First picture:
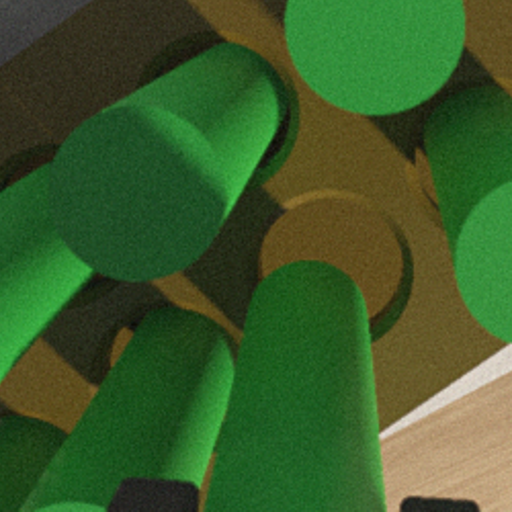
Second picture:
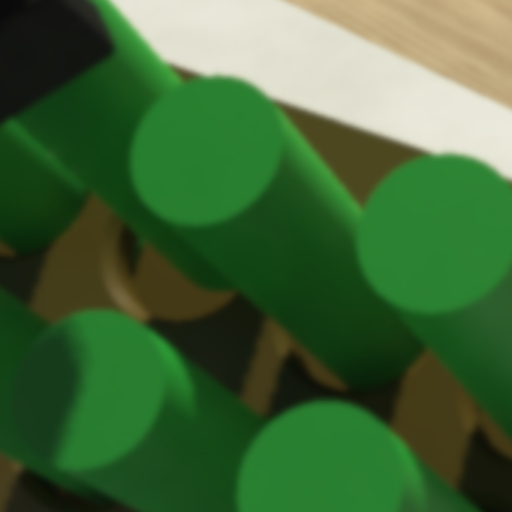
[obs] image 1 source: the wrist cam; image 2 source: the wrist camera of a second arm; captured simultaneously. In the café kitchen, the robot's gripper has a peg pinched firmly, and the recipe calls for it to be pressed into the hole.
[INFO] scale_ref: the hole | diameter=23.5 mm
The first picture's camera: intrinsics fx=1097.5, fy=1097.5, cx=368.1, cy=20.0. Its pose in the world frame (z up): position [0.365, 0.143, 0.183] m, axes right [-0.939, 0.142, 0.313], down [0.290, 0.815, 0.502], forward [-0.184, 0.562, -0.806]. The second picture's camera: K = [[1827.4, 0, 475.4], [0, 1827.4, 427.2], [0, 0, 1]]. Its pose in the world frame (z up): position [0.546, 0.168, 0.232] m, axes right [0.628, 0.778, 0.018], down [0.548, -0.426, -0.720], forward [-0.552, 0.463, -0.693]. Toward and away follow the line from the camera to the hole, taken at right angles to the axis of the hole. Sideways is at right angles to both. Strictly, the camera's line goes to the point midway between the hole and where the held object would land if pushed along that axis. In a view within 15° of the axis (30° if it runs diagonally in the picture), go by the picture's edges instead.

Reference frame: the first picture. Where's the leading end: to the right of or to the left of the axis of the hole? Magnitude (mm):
Left, 2.3 mm
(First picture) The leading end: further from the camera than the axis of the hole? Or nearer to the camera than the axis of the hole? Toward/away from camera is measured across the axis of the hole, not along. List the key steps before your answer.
The first picture: leading end at (307, 318), hole at (330, 272)
The second picture: leading end at (231, 233), hole at (182, 243)
Let g be the gap along the axis, d the offset away from the first picture's camera, and s the offset to the right in the first picture
s ≈ -2.3 mm
In the first picture it looks 7.5 mm out along the axis: 0.29 g + 0.96 d + 0.02 s = 7.5
In the second picture it looks -4.4 mm out along the axis: 0.53 g - 0.38 d + 0.76 s = -4.4
Solving: g = 0.5 mm, d = 7.7 mm
Answer: Further
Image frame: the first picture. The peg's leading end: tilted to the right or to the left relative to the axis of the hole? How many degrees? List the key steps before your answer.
Leading end at (307, 318)
50 mm back along its center line: (298, 464)
If it were straight, that would be at (279, 463)
The difference has a component of 19.1 px to the right
At about 8.73 px/mm, that's 19.1 / 8.73 = 2.2 mm
Its rear end leans asin(2.2 / 50) = 3° that way, so its leading end points to the left
Answer: Left, 3°
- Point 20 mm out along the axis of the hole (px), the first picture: (323, 313)
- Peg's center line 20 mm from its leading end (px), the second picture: (175, 176)
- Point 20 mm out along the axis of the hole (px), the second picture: (125, 191)
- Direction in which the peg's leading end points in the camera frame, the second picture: [0.27, 0.30, 0.91]
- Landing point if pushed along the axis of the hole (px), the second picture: (232, 235)
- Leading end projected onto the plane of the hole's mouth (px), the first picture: (307, 317)
